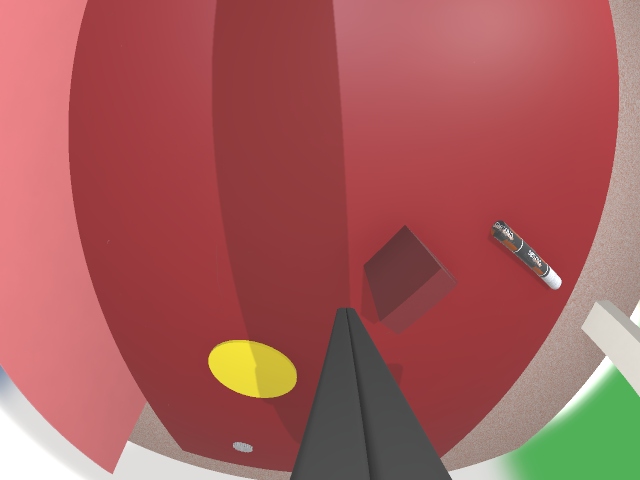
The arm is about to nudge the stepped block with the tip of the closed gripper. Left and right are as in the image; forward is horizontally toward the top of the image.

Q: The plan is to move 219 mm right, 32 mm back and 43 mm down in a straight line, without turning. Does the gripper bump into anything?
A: No.
